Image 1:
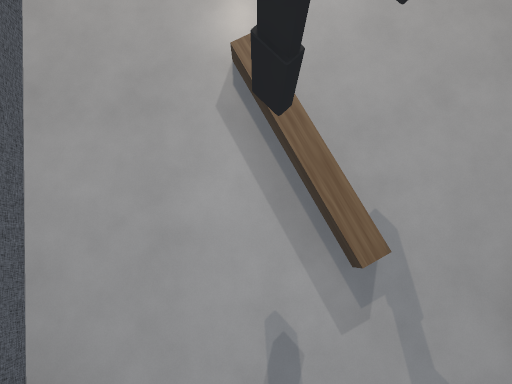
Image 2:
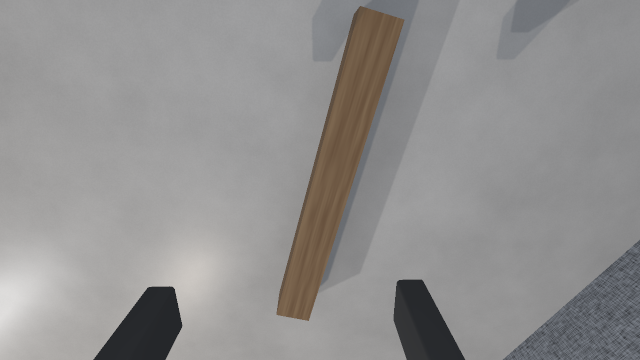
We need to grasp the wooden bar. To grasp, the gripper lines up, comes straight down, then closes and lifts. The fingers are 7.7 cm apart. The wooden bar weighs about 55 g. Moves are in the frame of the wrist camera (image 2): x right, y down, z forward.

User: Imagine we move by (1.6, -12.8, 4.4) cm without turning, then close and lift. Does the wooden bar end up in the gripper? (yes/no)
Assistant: yes

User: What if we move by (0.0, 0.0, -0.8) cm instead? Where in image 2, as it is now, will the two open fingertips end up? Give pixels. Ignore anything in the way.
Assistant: (168, 316) and (400, 309)

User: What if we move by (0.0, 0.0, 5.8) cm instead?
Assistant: (227, 262) and (368, 258)

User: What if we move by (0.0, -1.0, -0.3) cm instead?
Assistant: (175, 281) and (396, 275)

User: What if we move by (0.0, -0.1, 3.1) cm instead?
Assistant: (210, 276) and (378, 272)

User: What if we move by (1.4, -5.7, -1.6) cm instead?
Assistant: (201, 140) and (452, 135)

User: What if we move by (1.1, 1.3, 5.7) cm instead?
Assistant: (248, 287) and (389, 283)
